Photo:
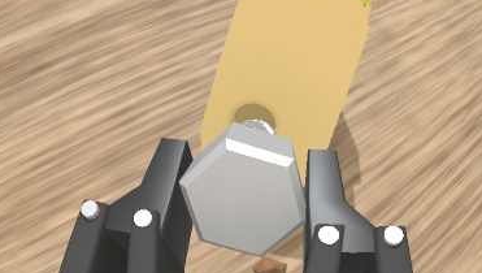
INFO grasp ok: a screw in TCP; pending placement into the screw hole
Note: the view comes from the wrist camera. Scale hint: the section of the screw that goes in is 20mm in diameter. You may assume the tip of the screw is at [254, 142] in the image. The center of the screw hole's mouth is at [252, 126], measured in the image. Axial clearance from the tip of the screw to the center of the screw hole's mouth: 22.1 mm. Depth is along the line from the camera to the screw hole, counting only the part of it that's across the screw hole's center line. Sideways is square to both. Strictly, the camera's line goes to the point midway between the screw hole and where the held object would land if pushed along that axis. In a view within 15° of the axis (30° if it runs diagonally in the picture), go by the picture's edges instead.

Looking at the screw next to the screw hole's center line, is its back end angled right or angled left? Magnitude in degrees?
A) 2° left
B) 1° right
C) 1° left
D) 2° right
D
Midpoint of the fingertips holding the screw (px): [249, 169]
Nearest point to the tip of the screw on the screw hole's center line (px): [246, 142]
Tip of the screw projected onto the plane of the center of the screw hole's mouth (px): [259, 126]
